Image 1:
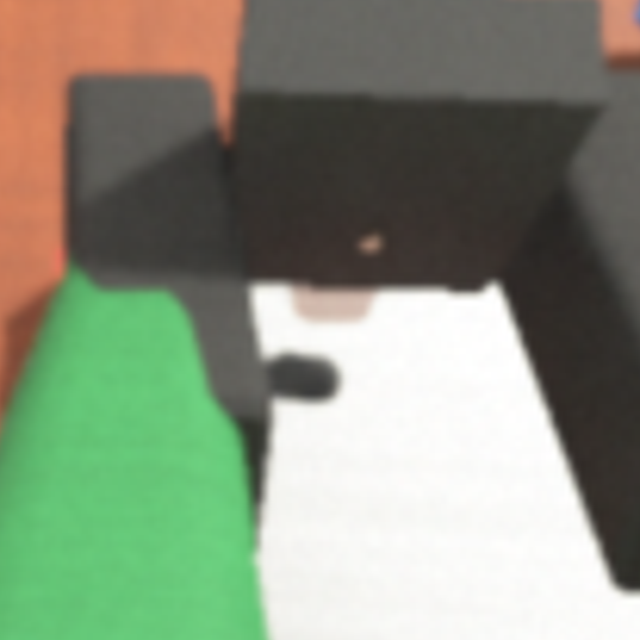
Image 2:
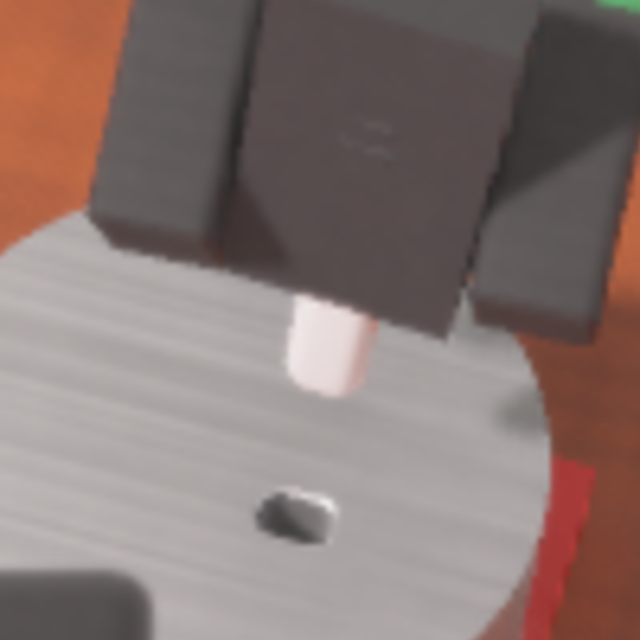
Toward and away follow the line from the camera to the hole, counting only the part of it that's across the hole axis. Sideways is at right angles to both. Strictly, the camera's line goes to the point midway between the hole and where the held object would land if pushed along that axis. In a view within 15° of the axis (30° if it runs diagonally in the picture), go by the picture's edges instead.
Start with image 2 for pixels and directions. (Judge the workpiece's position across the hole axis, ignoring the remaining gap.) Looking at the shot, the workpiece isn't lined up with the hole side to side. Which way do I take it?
Left
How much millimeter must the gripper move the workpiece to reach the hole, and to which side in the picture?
1 mm to the left
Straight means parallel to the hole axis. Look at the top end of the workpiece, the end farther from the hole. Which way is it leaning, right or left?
Right
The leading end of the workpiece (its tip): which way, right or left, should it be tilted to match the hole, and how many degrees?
Right, 5°
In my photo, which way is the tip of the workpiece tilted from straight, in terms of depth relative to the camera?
Toward the camera
